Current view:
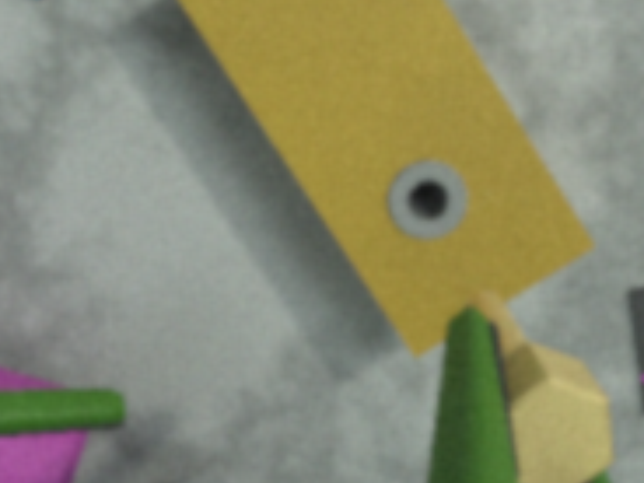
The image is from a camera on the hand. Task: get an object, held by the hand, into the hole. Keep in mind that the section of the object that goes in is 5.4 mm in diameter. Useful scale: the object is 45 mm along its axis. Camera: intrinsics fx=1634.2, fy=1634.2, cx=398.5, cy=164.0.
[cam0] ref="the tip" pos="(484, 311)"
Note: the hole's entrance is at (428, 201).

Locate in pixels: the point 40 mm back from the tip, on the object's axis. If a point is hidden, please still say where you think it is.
(545, 423)
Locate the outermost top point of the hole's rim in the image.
(428, 181)
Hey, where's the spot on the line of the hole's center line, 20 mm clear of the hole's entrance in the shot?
(441, 231)
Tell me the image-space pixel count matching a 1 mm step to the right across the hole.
6.1
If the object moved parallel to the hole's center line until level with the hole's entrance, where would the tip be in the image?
(439, 211)
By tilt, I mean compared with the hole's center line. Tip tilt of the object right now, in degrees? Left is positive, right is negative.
+1.7°
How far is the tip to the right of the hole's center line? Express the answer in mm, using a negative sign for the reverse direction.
1.9
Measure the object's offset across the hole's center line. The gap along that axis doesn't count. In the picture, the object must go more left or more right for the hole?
More left
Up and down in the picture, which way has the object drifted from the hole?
Down
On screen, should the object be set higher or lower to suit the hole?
higher
